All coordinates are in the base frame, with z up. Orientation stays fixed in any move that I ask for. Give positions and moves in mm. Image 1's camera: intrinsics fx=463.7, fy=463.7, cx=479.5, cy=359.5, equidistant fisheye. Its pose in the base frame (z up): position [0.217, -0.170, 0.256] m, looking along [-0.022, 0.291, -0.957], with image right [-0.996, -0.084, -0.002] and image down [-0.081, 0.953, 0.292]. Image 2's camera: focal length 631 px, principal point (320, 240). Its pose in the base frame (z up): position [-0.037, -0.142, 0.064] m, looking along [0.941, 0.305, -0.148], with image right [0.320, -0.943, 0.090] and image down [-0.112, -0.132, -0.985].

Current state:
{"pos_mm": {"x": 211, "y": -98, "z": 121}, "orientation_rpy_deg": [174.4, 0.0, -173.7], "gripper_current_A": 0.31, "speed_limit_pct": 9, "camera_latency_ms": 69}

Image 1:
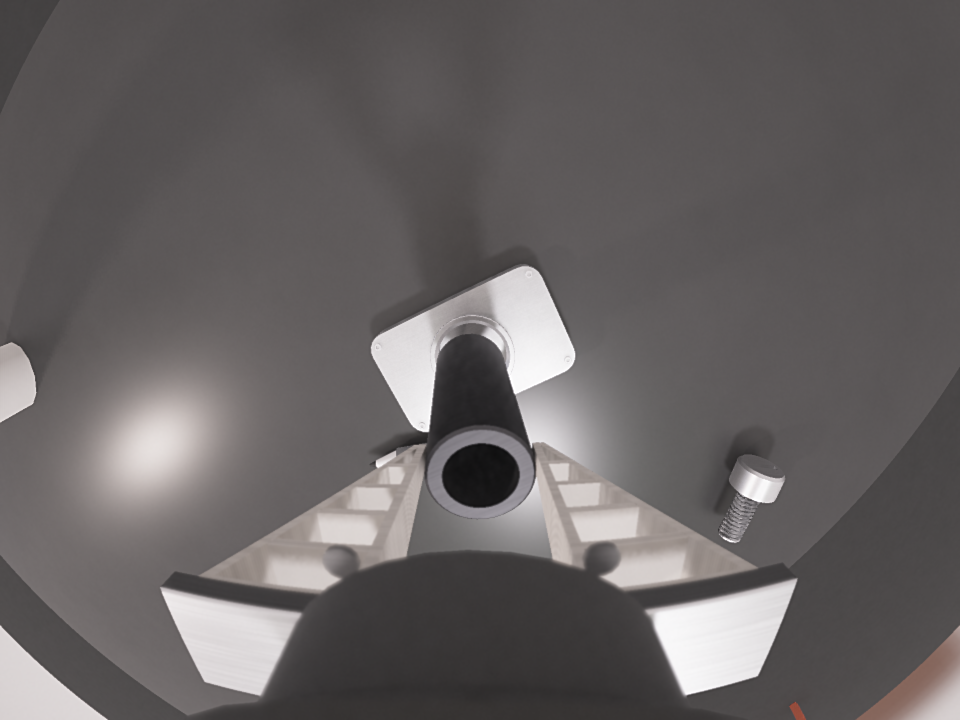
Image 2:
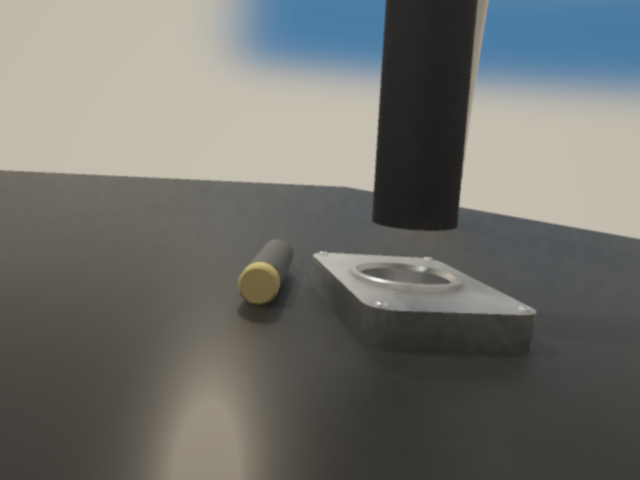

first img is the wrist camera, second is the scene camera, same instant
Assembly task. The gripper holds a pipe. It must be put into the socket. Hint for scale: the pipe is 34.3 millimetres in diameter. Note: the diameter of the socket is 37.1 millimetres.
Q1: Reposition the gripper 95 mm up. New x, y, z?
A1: {"x": 211, "y": -98, "z": 216}

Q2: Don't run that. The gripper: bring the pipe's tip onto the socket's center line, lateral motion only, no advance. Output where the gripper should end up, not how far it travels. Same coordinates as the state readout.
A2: {"x": 210, "y": -97, "z": 121}
